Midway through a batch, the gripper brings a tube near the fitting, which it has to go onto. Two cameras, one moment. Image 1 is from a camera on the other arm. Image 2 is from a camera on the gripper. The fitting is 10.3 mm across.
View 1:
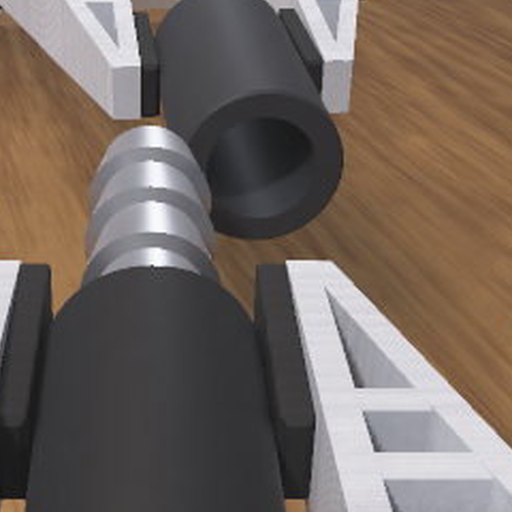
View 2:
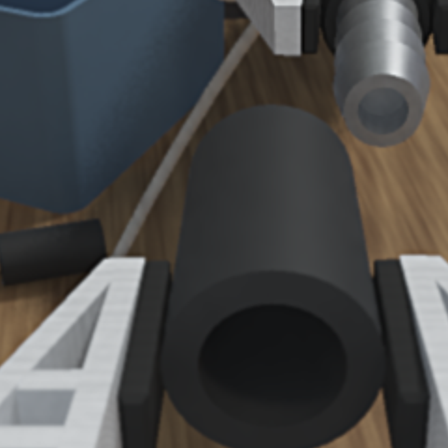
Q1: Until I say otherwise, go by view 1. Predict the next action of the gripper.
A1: Tilt the tube's rear end 3.8° right, pivoting on its leading end. Shift the tube 10.2 mm left and 5.4 mm towards the camera. Then guide it straight on.

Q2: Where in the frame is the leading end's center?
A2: [261, 168]

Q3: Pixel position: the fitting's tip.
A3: [148, 168]

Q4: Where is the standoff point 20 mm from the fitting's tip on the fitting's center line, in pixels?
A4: [147, 86]

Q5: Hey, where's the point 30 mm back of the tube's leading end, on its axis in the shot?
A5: [221, 56]

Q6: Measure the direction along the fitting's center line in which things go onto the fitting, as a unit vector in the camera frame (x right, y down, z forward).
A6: [0.01, 0.50, -0.87]

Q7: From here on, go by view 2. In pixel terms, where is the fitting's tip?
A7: [383, 111]

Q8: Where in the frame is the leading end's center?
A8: [270, 180]

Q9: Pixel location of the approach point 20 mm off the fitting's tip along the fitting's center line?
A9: [389, 201]

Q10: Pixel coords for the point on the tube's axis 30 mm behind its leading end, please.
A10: [272, 356]

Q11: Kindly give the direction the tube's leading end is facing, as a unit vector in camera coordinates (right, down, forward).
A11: [0.03, -0.48, 0.88]

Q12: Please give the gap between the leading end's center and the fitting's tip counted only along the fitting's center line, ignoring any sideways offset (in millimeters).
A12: 8.4 mm

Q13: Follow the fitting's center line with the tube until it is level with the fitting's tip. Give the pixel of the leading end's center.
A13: [276, 145]

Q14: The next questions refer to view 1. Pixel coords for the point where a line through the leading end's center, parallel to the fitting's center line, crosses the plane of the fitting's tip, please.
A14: [270, 208]

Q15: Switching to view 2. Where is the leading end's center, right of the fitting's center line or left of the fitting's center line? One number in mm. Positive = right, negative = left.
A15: -10.8

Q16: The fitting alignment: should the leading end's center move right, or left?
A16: Right
